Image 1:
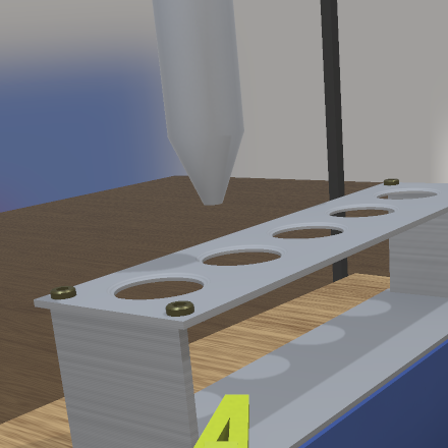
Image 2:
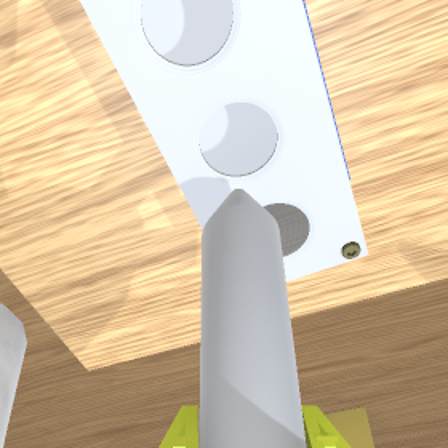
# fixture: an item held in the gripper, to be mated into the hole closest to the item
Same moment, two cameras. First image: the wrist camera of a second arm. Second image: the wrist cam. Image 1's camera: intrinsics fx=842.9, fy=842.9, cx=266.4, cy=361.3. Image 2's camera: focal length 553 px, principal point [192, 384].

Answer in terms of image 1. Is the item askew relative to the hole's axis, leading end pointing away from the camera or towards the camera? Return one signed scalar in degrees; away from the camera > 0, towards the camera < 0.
-1
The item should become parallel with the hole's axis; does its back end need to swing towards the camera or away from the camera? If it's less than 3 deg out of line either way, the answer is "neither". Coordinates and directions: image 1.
neither
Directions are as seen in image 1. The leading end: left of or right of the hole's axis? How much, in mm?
7 mm left
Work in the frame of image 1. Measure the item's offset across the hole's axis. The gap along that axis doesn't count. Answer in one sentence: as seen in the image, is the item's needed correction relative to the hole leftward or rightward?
Its needed correction is rightward.
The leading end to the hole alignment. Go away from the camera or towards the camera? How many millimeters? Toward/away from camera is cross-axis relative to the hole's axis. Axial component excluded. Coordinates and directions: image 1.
3 mm away
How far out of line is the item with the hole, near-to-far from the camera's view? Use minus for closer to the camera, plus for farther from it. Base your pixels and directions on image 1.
-3 mm
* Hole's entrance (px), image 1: [241, 254]
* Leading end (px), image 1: [213, 203]
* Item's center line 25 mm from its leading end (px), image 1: [204, 114]
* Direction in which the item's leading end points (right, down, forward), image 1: [0.08, 0.94, 0.32]
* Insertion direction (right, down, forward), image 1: [0.07, 0.94, 0.34]
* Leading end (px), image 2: [238, 196]
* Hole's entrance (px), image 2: [238, 143]
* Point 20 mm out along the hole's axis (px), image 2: [242, 180]
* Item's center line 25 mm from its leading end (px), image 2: [241, 250]
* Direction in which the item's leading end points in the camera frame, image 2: [0.02, -0.79, 0.61]
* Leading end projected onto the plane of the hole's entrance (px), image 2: [235, 166]
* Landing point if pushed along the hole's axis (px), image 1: [218, 258]
